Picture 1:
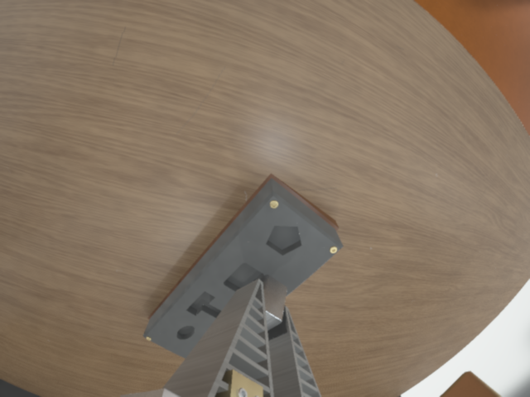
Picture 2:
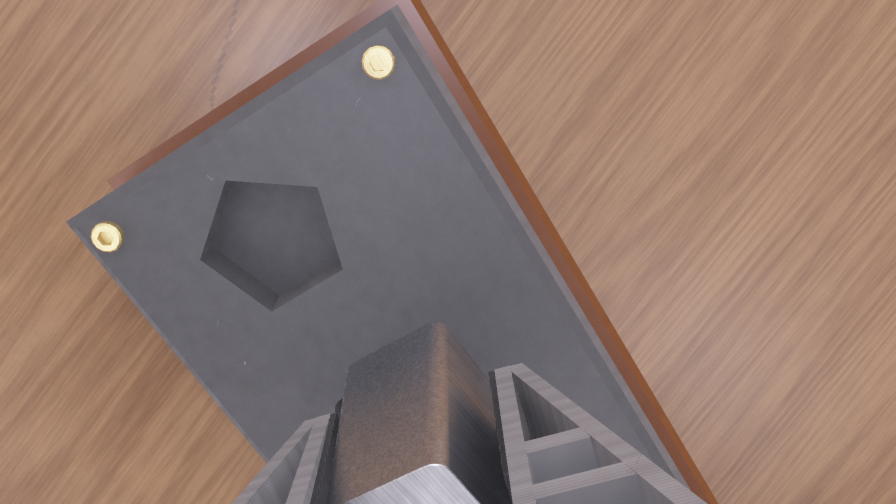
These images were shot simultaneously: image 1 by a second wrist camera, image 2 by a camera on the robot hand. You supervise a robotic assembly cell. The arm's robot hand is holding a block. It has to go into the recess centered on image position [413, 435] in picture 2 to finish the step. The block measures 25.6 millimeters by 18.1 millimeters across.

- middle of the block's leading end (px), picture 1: (265, 290)
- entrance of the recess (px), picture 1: (243, 279)
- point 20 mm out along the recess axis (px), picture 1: (241, 299)
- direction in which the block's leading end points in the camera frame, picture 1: [0.18, -0.45, 0.88]
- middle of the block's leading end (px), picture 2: (435, 396)
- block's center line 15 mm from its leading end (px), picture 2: (435, 468)
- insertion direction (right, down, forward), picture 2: [-0.01, -0.34, 0.94]
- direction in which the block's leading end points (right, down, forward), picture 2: [-0.01, -0.52, 0.85]
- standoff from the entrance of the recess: 12 mm
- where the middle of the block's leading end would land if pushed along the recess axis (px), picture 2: (435, 360)
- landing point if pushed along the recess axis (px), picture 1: (265, 278)
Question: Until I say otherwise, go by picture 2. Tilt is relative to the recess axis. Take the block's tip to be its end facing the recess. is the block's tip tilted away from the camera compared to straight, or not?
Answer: no
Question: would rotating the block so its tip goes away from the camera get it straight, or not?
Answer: yes
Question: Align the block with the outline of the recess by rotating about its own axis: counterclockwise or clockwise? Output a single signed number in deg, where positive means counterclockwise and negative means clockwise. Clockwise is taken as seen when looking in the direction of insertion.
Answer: -1
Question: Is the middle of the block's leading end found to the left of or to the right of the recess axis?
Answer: right
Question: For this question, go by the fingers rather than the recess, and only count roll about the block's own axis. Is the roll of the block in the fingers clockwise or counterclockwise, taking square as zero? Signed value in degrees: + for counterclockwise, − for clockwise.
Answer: 16
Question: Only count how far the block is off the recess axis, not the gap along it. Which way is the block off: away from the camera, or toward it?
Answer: toward
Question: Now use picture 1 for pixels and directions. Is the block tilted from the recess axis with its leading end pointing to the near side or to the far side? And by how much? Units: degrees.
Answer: 4 deg to the near side
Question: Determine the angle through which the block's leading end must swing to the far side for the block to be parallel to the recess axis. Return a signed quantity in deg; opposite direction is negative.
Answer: 4
